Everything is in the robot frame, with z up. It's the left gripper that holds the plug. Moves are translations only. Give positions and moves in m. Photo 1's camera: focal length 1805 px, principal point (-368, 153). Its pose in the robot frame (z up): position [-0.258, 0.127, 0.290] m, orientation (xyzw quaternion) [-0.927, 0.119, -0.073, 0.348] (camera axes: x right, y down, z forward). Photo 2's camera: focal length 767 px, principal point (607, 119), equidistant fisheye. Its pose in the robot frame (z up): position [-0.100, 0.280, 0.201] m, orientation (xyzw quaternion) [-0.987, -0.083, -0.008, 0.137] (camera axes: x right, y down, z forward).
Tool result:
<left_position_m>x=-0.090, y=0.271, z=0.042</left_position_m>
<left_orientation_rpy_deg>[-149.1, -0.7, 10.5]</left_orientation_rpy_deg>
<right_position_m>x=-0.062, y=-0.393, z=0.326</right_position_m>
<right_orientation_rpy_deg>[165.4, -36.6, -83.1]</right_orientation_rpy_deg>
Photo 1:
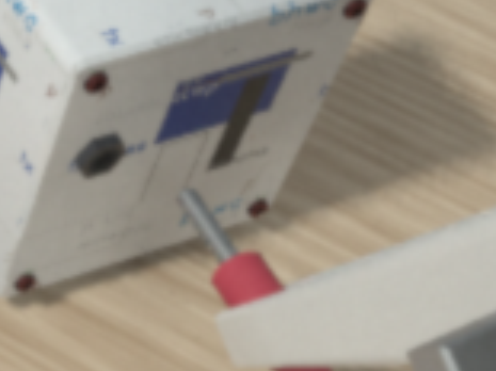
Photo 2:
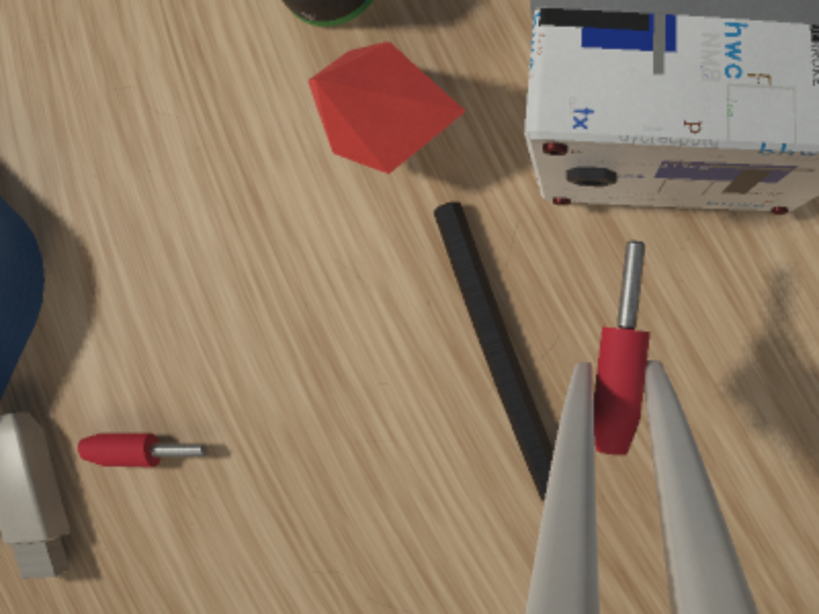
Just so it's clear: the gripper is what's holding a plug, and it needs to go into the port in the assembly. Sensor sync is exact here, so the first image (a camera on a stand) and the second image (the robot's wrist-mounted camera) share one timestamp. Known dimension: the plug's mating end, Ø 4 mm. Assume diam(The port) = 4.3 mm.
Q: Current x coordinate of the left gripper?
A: -0.090
